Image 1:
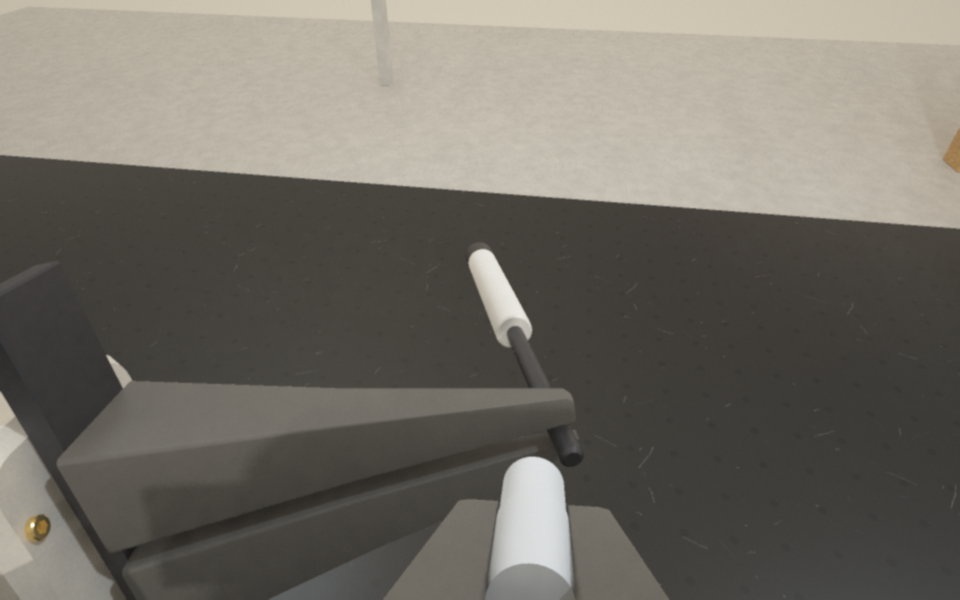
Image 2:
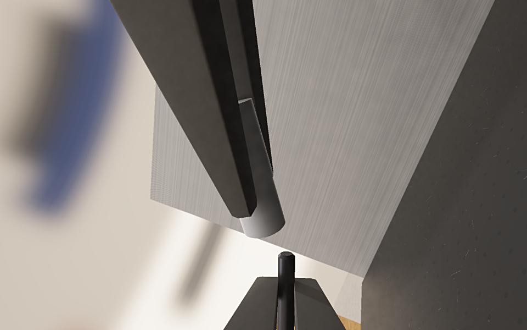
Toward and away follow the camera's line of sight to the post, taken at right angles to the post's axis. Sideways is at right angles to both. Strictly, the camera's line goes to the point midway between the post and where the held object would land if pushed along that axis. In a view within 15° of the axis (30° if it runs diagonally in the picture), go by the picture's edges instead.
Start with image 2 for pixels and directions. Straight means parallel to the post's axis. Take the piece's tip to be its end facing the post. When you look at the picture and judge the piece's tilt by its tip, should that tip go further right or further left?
The tip should go further left.

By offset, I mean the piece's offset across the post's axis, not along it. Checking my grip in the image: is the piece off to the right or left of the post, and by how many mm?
Left, 6.4 mm

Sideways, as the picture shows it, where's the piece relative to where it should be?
Too far left

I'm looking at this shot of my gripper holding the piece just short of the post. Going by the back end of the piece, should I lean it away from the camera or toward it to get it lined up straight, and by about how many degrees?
Away from the camera, 11°

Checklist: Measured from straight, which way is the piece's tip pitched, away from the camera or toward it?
The tip is pitched 11° away from the camera.

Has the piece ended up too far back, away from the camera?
No
